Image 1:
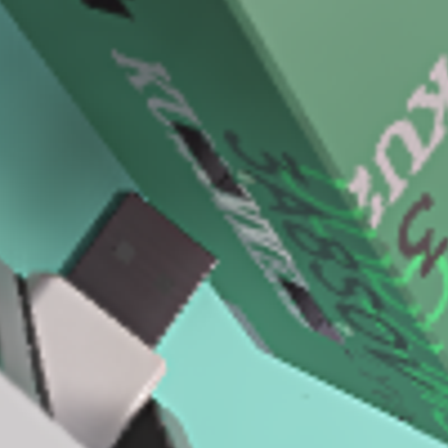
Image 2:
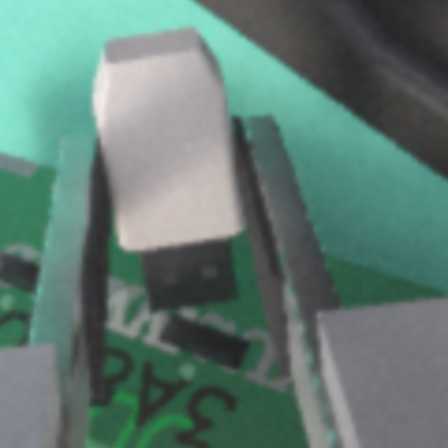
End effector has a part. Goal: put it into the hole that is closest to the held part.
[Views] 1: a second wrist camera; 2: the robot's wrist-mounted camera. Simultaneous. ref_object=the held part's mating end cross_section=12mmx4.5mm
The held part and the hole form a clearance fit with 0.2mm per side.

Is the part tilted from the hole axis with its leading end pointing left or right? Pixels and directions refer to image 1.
left
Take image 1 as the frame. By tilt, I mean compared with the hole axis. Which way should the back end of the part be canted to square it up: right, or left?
It should be canted left.
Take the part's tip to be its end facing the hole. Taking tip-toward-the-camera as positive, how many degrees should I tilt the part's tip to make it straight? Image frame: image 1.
-2.6 degrees
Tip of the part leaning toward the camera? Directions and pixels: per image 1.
Yes
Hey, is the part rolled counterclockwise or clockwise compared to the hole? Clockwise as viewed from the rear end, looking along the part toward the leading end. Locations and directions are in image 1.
counterclockwise
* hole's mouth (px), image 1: (209,160)
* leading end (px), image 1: (168,224)
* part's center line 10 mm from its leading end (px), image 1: (112,300)
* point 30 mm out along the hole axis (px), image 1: (33,383)
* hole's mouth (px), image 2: (204,341)
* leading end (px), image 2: (193,294)
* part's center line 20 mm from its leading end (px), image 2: (173,175)
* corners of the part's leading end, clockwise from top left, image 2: (148,288), (235,274), (238,301), (150,315)
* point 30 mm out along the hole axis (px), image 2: (187,167)
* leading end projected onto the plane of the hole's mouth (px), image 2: (197,338)
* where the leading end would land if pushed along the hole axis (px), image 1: (213,166)
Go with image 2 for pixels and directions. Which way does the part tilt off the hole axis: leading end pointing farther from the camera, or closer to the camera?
closer
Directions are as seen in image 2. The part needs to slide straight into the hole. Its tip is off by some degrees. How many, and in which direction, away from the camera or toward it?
1.9 degrees, toward the camera.
